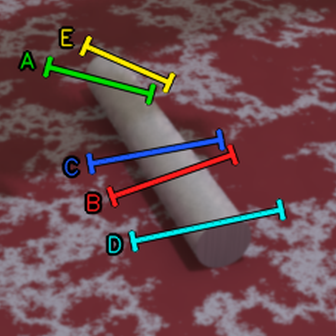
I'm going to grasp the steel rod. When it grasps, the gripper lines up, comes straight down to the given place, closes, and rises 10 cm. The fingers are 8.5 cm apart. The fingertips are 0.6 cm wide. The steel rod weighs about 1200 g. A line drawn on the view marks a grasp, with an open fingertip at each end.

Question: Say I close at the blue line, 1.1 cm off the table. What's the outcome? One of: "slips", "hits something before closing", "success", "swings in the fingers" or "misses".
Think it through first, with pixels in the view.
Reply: Open fingertips: (90, 163) and (220, 139)
Way in: clear.
The fingers overlap it by 2.0 cm from their tips.
Width at the pads: 3.0 cm
Once gripped, the pads press on it head-on.
Weight: about 1200 g
Center of mass: (155, 144), 0.1 cm horizontally from the middle of where it's gripped
The pads can hold that.
Answer: success
